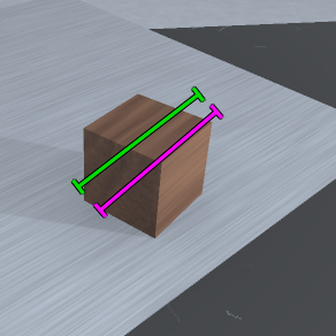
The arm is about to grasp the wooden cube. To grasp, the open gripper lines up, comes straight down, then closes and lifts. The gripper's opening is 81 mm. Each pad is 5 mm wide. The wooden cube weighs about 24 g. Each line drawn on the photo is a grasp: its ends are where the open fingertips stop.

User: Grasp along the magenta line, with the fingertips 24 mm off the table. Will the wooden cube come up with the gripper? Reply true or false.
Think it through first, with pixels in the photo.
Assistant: Open fingertips: (100, 210) and (216, 111)
Way in: clear.
The fingers overlap it by 10 mm from their tips.
Width at the pads: 33 mm
Once gripped, the pads press on it head-on.
Weight: about 24 g
Center of mass: (146, 162), 8 mm horizontally from the middle of where it's gripped
The pads can hold that.
Answer: true
